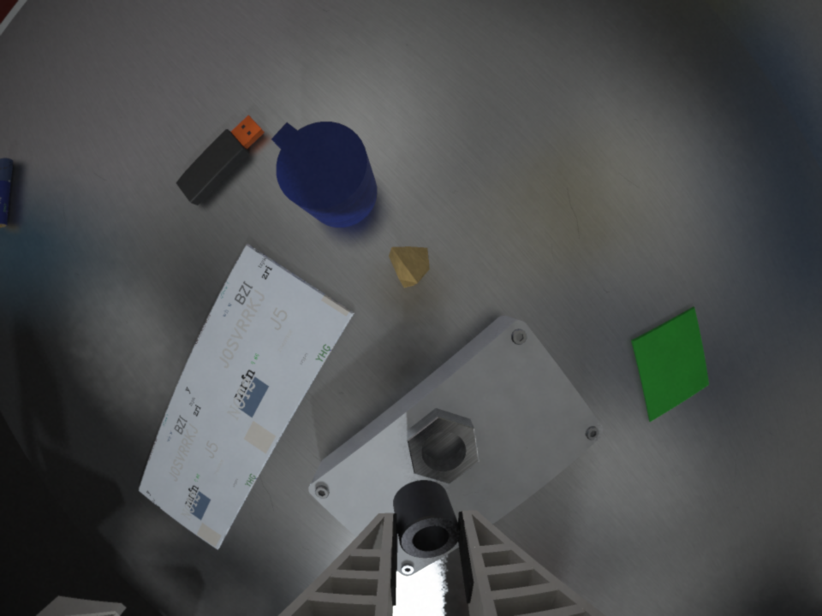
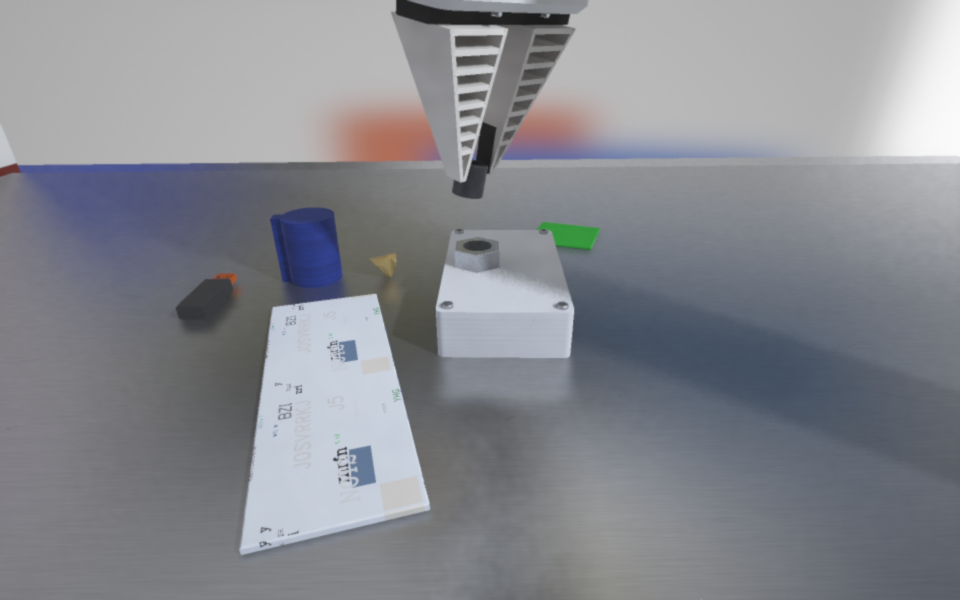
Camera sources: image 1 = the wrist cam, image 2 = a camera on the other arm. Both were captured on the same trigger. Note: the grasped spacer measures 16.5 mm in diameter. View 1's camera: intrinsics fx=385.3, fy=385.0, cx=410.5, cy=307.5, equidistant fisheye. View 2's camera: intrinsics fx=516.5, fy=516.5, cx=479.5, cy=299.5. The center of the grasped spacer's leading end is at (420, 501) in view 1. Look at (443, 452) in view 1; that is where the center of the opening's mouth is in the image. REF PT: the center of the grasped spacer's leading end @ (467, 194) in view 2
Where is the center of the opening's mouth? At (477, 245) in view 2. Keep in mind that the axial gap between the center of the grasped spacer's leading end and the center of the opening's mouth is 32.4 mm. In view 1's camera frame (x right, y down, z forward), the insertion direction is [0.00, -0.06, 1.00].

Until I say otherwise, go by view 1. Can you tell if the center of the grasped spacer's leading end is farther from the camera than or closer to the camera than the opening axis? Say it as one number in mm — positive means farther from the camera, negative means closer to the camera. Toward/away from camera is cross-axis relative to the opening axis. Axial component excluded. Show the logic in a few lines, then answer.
View 1: leading end at (420, 501), opening at (443, 452)
View 2: leading end at (467, 194), opening at (477, 245)
Let g be the gap along the axis, d the offset away from view 1's camera, and s the offset to the right in view 1
s ≈ -9.8 mm
In view 1 it looks 13.6 mm out along the axis: 0.43 g + 0.9 d + 0.07 s = 13.6
In view 2 it looks 27.0 mm out along the axis: 0.93 g - 0.21 d + 0.3 s = 27.0
Solving: g = 32.3 mm, d = 0.4 mm
=> 0.4

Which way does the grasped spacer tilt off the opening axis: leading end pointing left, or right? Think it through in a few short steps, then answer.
Leading end at (420, 501)
10 mm back along its center line: (426, 523)
If it were straight, that would be at (421, 520)
The difference has a component of 4.4 px right
At about 3.65 px/mm, that's 4.4 / 3.65 = 1.2 mm
Its back end leans asin(1.2 / 10) = 7° that way, so its leading end points left
=> left

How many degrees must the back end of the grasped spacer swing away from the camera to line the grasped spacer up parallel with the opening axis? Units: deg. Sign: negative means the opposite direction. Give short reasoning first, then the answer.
Leading end at (420, 501)
10 mm back along its center line: (426, 523)
If it were straight, that would be at (421, 520)
The difference has a component of 4.0 px farther from the camera
At about 2.84 px/mm, that's 4.0 / 2.84 = 1.4 mm
Its back end leans asin(1.4 / 10) = 8° that way, so its leading end points closer to the camera
=> -8
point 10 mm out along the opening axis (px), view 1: (446, 463)
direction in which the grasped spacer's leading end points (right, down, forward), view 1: [-0.14, -0.18, 0.97]
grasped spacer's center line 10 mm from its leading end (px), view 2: (470, 175)
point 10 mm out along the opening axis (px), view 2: (477, 228)
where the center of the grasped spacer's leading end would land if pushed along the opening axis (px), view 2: (468, 251)
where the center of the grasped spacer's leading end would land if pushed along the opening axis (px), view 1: (418, 456)
